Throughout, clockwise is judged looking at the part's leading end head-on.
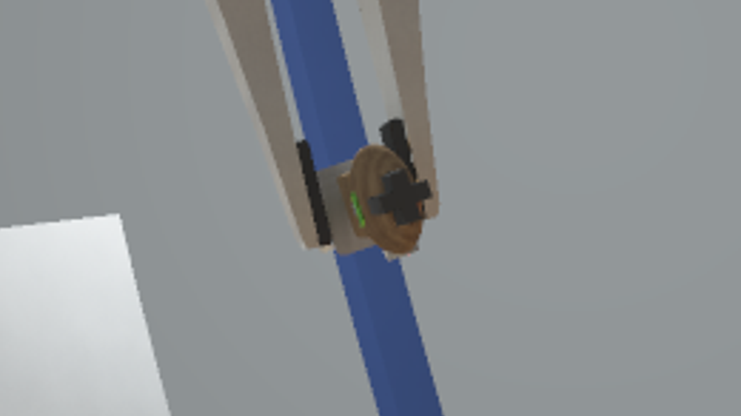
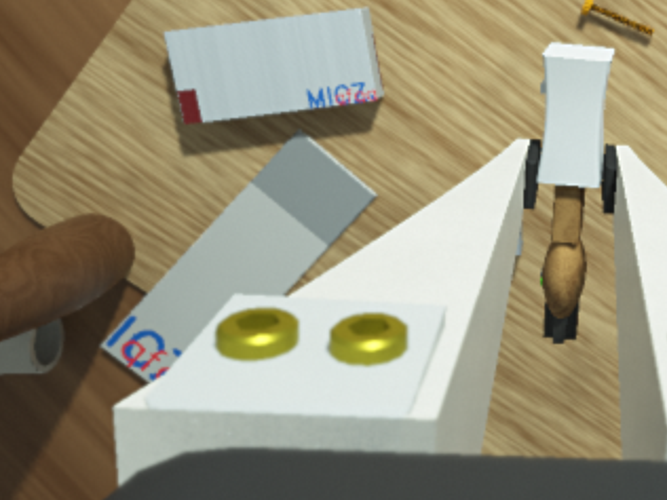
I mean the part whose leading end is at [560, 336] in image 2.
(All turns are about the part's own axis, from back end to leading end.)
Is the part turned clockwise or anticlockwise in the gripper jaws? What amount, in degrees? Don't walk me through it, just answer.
anticlockwise, 5 degrees
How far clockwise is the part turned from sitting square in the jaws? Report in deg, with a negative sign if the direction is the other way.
-5
